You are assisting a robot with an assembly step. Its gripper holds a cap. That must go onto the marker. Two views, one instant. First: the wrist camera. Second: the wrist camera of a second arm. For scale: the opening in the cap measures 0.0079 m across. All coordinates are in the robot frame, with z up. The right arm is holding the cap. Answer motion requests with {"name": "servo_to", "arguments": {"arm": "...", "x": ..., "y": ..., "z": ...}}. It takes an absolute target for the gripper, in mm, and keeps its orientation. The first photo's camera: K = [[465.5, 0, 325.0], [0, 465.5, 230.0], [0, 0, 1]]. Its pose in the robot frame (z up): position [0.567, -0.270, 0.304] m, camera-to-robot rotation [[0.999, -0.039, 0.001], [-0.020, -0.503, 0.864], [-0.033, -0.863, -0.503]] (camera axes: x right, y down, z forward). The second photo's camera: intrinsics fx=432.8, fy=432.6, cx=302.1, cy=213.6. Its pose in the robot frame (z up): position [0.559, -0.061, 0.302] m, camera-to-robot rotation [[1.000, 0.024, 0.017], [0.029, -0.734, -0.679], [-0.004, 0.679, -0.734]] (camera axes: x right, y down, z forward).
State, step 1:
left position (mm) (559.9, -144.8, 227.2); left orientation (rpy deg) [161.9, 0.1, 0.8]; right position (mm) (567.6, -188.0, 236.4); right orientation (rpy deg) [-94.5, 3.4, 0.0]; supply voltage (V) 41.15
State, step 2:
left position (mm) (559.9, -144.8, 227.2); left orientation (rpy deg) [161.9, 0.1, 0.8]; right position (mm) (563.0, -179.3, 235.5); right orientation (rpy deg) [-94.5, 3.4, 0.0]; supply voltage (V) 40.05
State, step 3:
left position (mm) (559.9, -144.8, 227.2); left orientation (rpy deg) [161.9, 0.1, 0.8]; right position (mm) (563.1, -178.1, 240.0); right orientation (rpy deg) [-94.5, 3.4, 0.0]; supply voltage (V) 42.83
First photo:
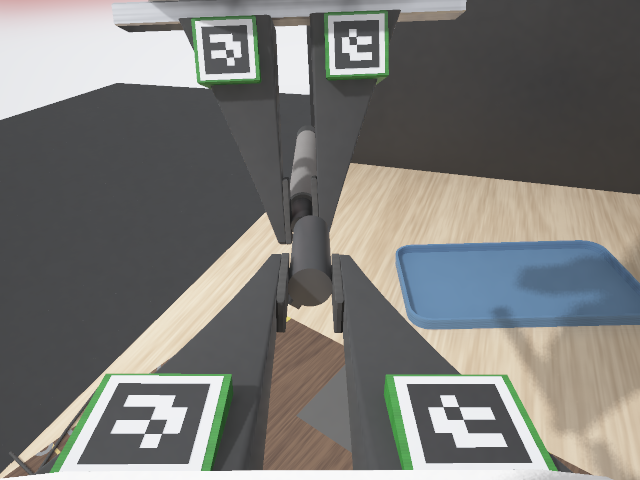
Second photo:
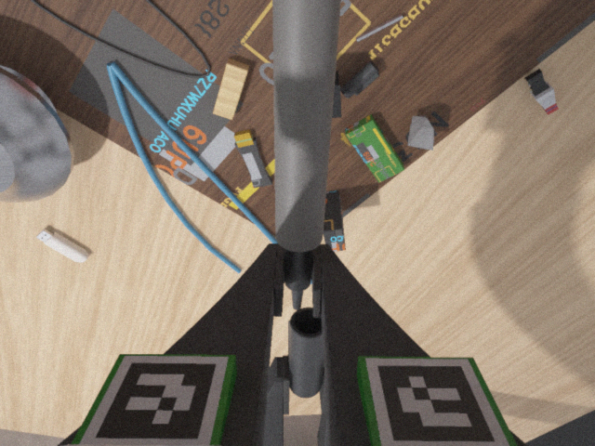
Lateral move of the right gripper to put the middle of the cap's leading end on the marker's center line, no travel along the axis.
{"name": "servo_to", "arguments": {"arm": "right", "x": 559.9, "y": -178.4, "z": 236.4}}
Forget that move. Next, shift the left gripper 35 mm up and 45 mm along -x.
{"name": "servo_to", "arguments": {"arm": "left", "x": 514.9, "y": -144.8, "z": 262.2}}
